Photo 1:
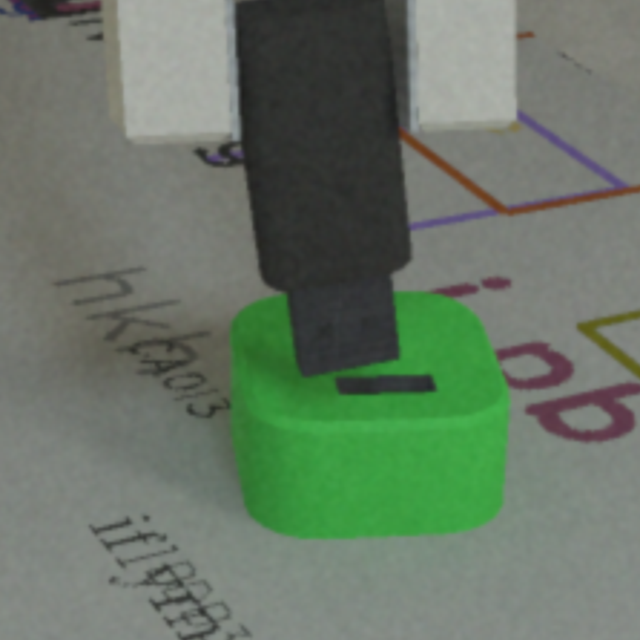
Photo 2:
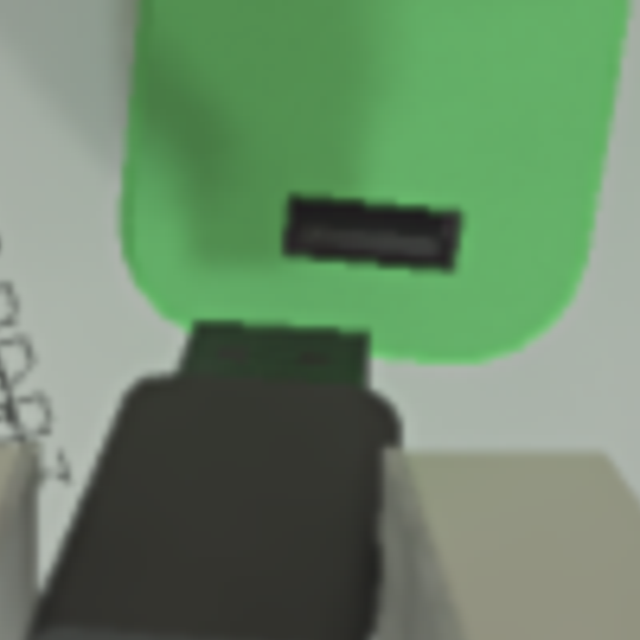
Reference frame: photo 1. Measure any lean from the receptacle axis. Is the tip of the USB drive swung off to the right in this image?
Yes.
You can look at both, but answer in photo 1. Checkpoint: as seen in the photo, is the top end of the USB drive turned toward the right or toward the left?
left
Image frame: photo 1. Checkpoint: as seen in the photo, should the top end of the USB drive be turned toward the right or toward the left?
right
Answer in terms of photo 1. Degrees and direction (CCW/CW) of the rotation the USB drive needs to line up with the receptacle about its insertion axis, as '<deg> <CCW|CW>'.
5.1 CW
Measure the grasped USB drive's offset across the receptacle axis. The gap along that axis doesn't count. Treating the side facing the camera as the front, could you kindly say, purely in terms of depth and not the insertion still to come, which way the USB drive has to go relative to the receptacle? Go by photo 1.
Toward the back
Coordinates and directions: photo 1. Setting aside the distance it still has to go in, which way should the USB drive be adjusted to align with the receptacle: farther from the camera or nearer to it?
Farther
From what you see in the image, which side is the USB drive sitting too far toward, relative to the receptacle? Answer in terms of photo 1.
The left
